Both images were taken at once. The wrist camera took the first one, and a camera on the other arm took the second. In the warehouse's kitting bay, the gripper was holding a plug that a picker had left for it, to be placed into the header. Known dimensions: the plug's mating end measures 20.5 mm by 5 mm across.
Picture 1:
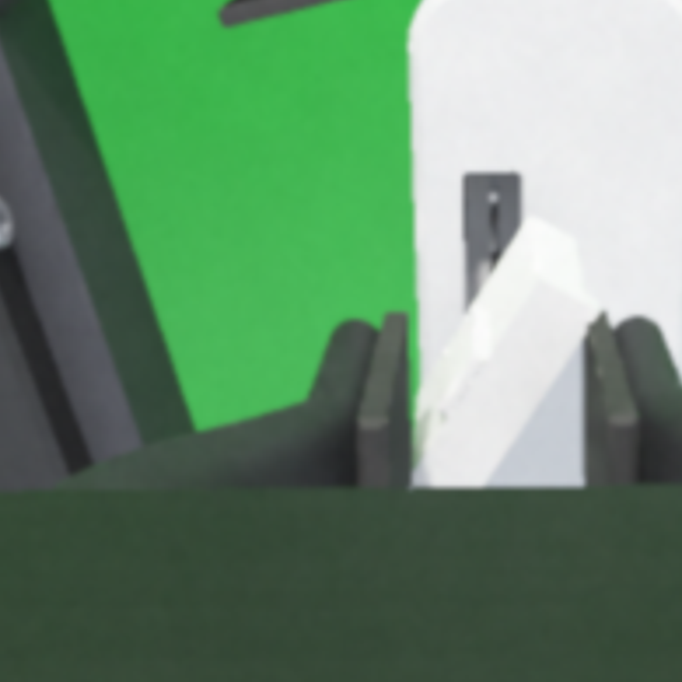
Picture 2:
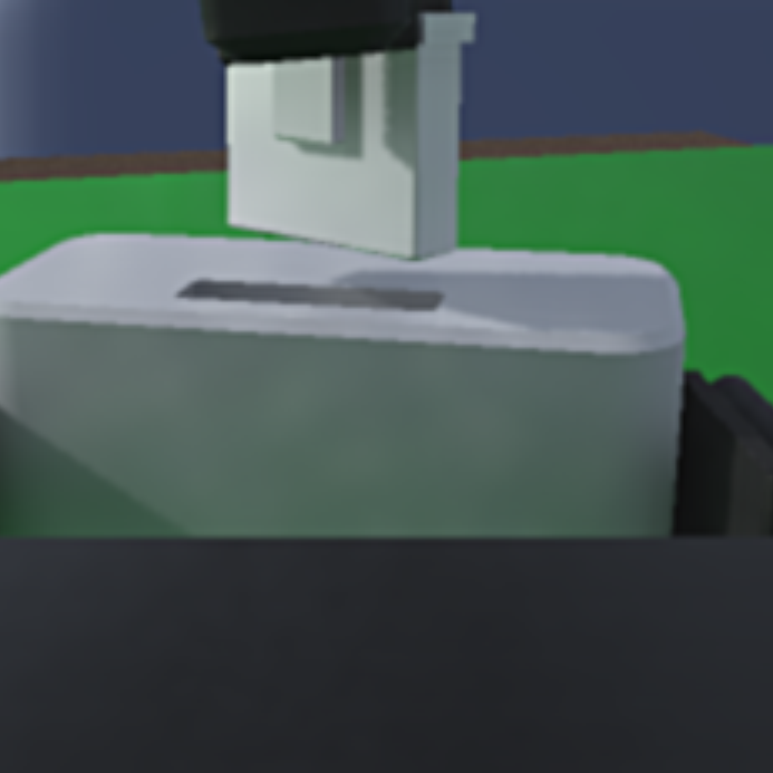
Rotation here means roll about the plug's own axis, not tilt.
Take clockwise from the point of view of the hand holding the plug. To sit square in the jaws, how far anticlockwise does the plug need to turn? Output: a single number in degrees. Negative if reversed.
31

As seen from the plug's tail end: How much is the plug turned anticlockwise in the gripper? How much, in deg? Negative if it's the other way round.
-31

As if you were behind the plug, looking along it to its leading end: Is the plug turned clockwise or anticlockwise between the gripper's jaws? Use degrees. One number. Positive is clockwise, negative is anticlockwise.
31

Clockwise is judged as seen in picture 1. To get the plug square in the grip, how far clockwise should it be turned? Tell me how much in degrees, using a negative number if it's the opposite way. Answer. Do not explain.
-31
